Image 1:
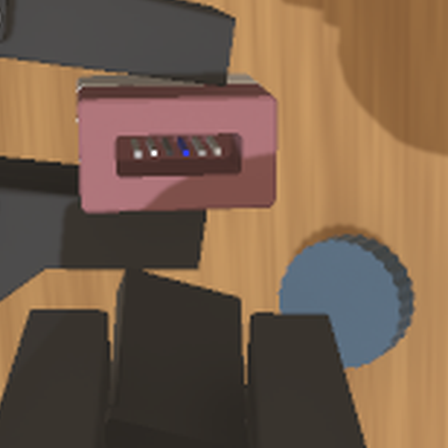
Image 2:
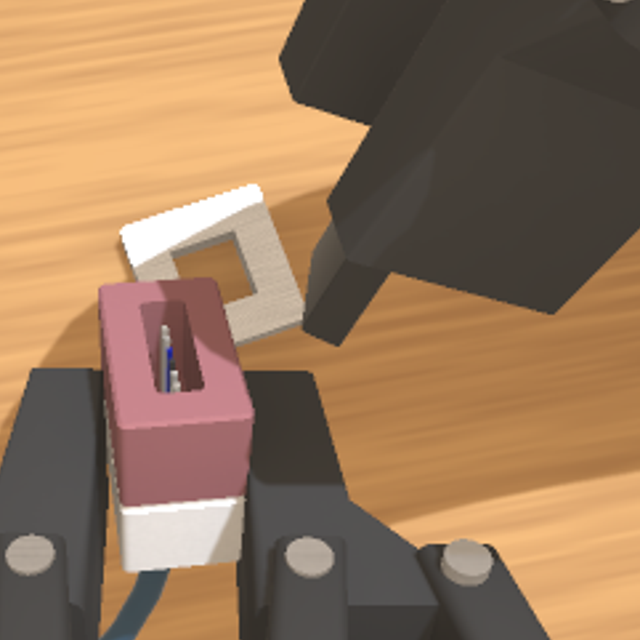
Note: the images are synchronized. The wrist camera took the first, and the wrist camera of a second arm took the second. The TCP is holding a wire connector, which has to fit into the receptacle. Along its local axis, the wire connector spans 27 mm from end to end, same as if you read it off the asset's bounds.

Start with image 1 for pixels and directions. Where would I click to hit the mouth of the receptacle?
(179, 155)
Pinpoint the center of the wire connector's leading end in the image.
(179, 294)
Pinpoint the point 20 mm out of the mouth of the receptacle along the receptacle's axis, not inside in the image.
(195, 190)
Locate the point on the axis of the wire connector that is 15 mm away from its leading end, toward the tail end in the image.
(177, 375)
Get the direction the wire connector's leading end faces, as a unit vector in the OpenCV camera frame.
[0.01, -0.67, 0.74]
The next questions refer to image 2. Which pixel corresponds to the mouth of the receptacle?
(170, 344)
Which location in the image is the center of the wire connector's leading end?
(324, 298)
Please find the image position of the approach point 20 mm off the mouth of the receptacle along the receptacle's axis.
(172, 180)
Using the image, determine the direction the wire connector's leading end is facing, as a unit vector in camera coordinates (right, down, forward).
[-0.39, 0.64, 0.66]
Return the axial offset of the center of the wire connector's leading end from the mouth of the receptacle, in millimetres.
5.1
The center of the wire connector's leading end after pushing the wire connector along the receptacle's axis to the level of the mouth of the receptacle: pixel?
(319, 336)
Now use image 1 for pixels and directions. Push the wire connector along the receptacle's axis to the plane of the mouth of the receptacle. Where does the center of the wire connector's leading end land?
(175, 282)
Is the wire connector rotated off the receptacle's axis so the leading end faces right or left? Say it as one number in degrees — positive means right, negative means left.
+5
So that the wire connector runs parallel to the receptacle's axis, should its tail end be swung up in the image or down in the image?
Up
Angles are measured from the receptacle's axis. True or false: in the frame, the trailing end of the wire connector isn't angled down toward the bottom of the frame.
False
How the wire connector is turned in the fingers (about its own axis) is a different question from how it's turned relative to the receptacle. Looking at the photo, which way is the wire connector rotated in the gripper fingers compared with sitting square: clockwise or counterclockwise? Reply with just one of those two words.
clockwise
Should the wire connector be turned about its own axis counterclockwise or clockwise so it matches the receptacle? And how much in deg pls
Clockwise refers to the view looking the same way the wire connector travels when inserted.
18 deg counterclockwise
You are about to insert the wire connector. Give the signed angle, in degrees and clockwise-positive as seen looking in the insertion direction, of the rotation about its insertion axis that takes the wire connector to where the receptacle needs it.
-18°
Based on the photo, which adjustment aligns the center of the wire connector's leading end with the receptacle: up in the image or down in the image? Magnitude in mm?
16.4 mm up
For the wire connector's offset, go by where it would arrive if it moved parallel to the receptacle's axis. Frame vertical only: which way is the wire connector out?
Toward the bottom
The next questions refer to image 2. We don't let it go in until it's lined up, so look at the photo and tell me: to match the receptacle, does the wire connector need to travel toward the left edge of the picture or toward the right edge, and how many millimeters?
Toward the left edge, 16.1 mm
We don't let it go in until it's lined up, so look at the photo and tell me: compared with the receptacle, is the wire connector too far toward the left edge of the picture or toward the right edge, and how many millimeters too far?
Toward the right edge, 16.1 mm
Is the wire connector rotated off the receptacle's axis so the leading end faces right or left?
Left
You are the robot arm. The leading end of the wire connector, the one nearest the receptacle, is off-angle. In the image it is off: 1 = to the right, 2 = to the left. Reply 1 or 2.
2
